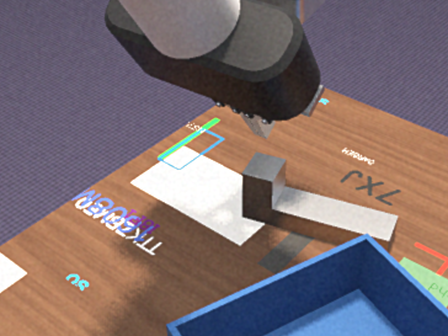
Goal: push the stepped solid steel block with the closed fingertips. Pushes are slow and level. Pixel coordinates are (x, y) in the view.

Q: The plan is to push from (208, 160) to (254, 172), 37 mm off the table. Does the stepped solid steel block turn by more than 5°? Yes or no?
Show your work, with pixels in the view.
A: In the view, it goes mostly right.
The center of mass is at (304, 207). Projected to the push's height, it's at (306, 185).
The push's line passes through the center of mass.
Pushing right, through the center of mass, slides it with almost no turn.
Answer: No
